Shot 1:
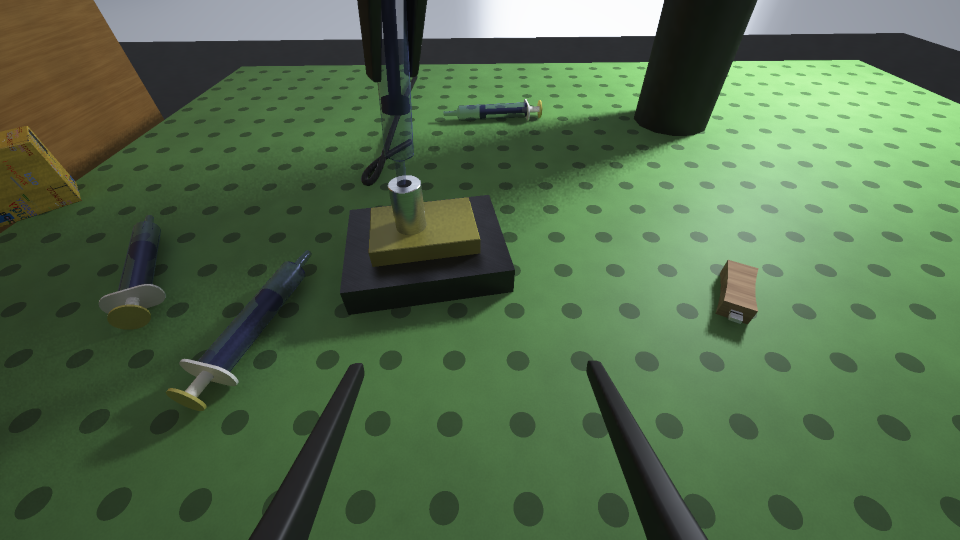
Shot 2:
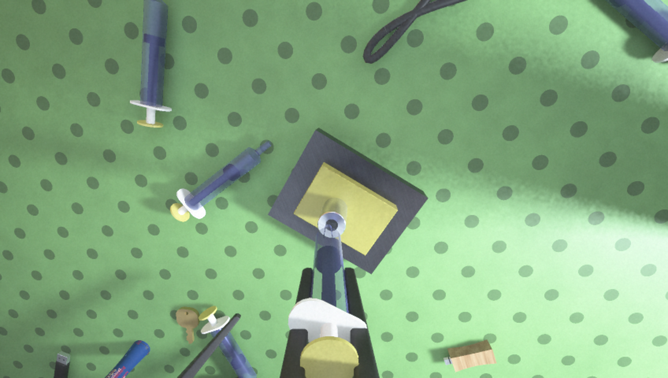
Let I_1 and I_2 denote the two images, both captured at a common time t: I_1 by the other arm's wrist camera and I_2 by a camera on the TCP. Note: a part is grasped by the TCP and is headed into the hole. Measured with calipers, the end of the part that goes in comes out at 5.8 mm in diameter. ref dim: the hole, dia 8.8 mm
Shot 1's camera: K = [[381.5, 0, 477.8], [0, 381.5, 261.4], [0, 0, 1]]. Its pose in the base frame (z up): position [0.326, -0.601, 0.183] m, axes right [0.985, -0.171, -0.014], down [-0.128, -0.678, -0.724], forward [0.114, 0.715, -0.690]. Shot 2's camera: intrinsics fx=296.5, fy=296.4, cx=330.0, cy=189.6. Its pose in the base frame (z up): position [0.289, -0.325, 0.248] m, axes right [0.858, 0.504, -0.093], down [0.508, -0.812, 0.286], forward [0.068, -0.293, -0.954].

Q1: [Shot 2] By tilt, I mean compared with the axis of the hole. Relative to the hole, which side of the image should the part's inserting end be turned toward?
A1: Right
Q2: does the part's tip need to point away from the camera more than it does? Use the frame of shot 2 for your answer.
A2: no
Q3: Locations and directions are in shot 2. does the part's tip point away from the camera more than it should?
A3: yes
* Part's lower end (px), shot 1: (401, 183)
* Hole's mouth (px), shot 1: (404, 183)
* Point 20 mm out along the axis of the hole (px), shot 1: (398, 151)
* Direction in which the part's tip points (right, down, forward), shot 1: [-0.06, 0.77, 0.63]
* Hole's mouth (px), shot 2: (331, 225)
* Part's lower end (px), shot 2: (328, 227)
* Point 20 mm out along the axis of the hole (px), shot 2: (328, 238)
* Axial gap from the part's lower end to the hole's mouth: 1.7 mm
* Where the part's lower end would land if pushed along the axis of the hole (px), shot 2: (328, 226)
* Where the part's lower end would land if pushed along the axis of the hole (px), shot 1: (401, 185)
